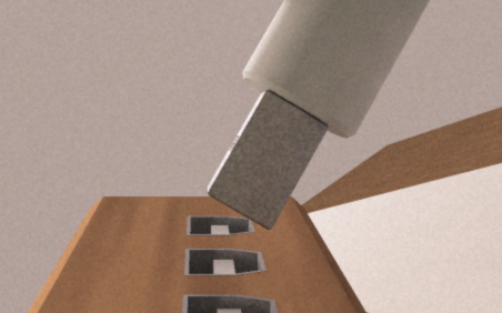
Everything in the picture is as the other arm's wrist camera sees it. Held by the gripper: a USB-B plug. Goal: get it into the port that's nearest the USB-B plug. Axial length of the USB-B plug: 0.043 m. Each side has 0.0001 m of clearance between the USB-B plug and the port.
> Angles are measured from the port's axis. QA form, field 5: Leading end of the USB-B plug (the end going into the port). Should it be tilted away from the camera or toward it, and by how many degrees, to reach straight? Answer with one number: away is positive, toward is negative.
9°
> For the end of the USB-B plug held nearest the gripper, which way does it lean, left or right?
right
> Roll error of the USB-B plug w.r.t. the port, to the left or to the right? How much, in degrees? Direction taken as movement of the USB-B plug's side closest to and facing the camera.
3° left
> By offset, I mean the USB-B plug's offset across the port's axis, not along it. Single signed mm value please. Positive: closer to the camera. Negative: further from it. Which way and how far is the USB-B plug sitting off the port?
3.1
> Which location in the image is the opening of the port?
x=224, y=261
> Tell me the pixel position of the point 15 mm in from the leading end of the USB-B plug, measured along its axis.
x=308, y=83
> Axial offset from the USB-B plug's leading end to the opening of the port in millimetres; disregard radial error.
6.4 mm
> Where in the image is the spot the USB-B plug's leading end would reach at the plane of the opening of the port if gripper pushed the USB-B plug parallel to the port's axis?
x=237, y=271
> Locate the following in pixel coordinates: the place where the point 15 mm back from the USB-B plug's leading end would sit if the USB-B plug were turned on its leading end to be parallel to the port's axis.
x=237, y=63
